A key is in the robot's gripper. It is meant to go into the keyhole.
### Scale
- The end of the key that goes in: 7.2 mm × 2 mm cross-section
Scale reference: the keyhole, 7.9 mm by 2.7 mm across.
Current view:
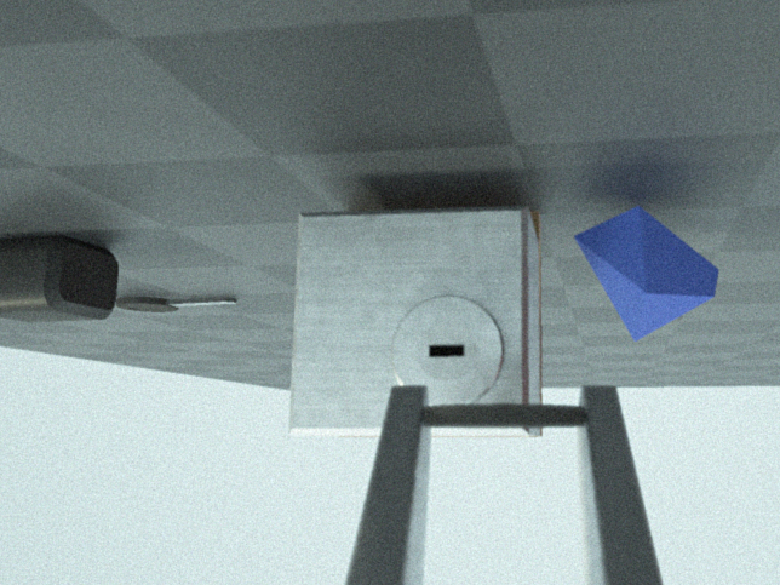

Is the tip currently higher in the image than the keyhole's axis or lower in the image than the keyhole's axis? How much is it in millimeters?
lower, 15.6 mm

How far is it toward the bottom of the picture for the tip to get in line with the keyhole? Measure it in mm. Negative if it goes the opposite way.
-15.6

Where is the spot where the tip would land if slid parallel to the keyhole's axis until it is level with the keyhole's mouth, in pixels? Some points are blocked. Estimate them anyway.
(503, 423)

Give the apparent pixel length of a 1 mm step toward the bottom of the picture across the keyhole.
4.6

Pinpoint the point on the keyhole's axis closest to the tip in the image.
(446, 350)

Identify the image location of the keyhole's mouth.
(446, 350)

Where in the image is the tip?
(503, 423)

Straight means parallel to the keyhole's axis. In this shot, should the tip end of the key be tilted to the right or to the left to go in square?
It should be tilted to the right.

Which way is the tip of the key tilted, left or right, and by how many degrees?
Left, 6 degrees

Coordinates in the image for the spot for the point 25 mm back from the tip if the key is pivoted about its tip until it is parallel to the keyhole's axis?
(489, 420)

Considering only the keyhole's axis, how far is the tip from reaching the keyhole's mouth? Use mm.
Hard to tell when looking along the axis: probably 0 to 10 mm. A side view would help.

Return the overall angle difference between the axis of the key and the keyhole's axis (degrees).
6°
